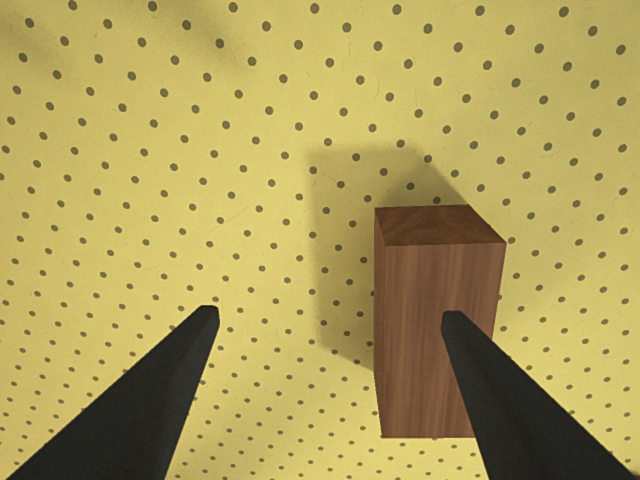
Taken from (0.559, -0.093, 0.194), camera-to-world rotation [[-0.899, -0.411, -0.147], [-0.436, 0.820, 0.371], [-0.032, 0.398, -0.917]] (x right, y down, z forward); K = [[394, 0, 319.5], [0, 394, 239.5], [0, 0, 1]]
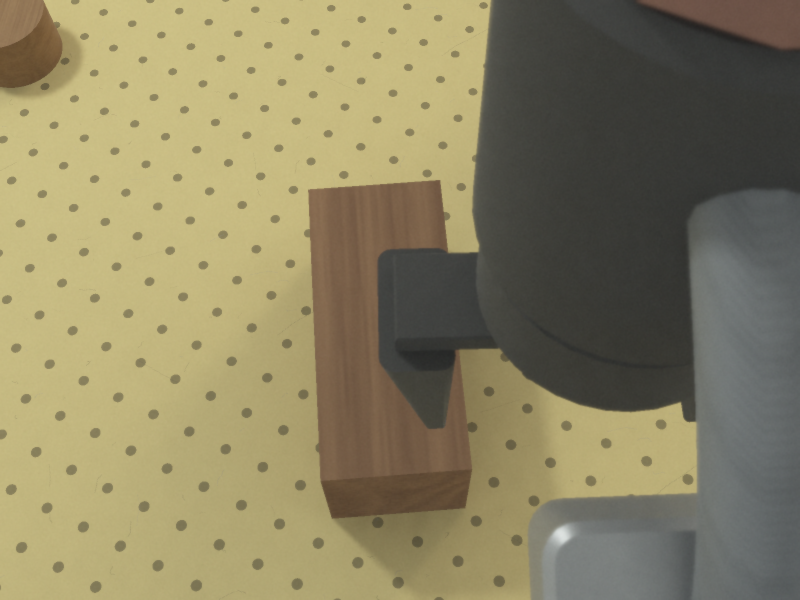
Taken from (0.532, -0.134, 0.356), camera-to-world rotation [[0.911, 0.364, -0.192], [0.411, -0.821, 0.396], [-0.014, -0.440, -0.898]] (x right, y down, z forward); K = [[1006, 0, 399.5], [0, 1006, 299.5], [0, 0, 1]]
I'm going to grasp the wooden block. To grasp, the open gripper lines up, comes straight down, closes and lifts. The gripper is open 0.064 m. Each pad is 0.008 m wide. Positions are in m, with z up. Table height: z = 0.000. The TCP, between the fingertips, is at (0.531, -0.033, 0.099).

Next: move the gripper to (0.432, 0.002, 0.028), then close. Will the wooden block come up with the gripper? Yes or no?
No

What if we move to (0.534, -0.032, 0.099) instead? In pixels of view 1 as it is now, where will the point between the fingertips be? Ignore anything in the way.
(318, 315)

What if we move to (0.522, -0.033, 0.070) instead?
(351, 280)

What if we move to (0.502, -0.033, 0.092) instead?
(410, 340)
